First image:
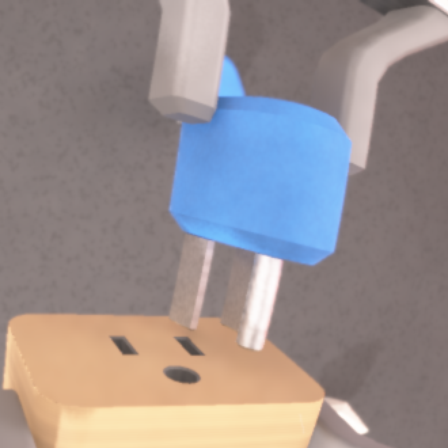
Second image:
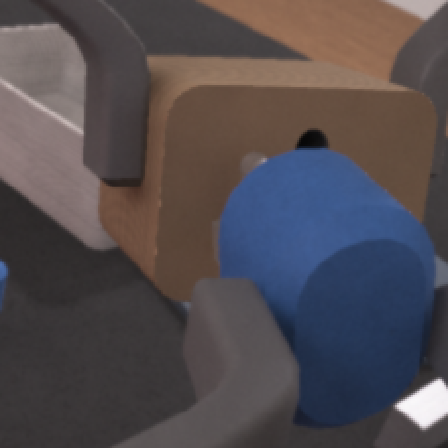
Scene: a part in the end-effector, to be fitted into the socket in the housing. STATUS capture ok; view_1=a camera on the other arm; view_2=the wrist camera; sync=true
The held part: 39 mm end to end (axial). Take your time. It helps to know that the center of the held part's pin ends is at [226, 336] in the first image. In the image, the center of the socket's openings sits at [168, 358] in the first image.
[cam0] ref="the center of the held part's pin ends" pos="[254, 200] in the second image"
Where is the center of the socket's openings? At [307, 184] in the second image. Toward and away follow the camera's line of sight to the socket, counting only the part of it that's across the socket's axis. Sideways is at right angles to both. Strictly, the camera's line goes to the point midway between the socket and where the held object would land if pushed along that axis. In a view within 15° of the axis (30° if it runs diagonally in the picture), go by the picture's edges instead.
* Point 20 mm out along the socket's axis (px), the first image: [188, 241]
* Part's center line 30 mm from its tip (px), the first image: [260, 163]
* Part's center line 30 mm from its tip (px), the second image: [331, 298]
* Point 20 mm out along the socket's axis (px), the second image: [375, 223]
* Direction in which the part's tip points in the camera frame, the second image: [-0.07, -0.45, 0.89]
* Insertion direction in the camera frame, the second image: [-0.18, -0.33, 0.92]
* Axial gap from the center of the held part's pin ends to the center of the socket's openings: 3.5 mm
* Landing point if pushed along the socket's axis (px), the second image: [244, 193]
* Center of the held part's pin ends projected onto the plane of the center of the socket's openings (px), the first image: [222, 355]

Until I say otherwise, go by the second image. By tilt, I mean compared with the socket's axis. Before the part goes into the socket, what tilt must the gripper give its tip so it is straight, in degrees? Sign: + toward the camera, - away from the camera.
+2.2°

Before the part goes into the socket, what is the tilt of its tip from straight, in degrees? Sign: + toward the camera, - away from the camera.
-2.2°

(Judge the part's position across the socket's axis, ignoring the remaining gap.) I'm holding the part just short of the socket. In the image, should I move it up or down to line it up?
up

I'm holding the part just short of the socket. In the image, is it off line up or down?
down

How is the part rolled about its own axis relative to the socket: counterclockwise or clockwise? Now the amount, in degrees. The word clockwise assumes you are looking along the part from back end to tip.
Counterclockwise, 11.7°

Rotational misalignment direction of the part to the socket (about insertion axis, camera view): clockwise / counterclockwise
counterclockwise

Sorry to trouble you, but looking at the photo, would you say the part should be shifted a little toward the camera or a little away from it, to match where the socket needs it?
away

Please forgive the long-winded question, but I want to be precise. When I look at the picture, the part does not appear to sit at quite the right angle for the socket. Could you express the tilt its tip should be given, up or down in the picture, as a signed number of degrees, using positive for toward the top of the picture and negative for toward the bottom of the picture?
-8.9°

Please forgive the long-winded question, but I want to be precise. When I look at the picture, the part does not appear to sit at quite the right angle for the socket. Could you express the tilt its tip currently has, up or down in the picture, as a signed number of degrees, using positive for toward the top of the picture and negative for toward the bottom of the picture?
+8.9°
